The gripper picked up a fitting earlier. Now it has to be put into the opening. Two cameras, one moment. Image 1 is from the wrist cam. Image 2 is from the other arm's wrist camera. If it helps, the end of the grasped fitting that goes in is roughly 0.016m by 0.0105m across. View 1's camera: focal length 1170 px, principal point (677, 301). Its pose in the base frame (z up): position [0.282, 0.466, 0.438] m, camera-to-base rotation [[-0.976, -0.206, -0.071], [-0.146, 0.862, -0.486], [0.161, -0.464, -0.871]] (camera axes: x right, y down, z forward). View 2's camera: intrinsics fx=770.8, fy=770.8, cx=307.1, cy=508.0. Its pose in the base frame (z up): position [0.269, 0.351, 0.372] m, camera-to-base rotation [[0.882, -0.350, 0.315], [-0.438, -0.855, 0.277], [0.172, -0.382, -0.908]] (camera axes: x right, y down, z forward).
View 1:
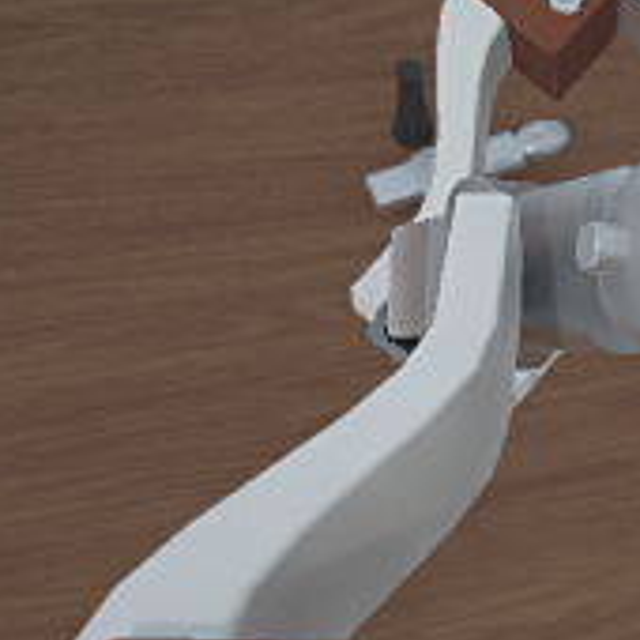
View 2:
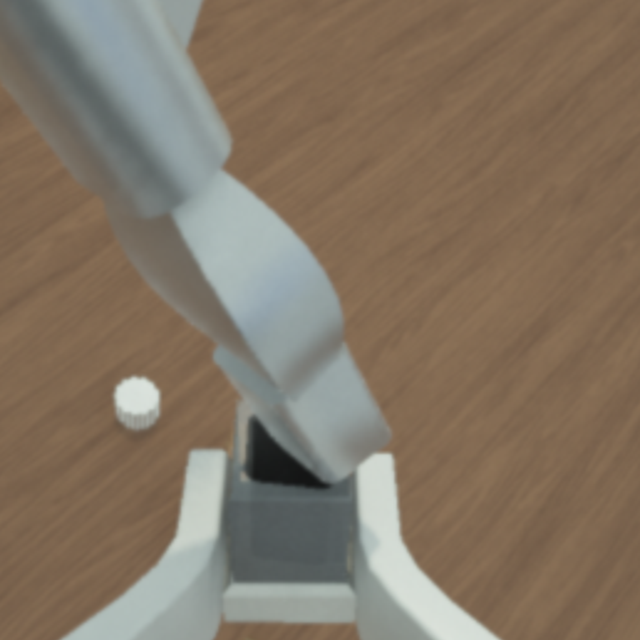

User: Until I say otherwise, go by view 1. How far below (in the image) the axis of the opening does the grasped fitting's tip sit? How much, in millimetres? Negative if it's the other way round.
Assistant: -4

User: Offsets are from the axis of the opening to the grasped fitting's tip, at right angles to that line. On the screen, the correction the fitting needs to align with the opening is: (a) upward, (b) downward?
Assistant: (b) downward

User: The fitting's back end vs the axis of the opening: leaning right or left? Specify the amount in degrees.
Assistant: Right, 27.7°

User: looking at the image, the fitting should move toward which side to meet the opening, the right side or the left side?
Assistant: the right side

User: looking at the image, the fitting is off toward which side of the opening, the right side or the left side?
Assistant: the left side

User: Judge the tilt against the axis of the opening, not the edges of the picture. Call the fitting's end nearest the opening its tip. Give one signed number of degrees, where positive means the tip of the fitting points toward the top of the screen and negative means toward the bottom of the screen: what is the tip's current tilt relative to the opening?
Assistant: 2.7

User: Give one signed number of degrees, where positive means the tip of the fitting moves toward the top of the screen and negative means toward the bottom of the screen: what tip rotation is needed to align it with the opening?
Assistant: -2.7

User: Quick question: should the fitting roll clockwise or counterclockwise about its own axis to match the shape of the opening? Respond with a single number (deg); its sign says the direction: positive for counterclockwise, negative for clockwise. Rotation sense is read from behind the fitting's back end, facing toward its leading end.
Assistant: -37.2

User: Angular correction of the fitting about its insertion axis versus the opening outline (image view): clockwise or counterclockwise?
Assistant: clockwise

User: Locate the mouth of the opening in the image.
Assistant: (448, 312)

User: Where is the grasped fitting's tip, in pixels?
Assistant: (423, 283)

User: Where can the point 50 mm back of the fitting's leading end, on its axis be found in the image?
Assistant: (564, 268)

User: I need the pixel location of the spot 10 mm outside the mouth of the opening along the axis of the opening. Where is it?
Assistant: (436, 307)

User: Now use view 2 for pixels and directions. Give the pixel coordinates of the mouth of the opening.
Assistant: (290, 445)

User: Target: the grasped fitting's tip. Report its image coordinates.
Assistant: (329, 435)

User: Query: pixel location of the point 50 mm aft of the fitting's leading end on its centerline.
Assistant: (110, 97)

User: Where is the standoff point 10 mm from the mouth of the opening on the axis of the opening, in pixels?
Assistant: (290, 383)

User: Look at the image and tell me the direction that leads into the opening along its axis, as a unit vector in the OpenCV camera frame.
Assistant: [-0.02, 0.72, 0.70]

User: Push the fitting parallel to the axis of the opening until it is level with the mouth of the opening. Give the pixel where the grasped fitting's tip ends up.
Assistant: (328, 450)

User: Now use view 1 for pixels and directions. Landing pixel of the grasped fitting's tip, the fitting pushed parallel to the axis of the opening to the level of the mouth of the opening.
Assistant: (426, 285)
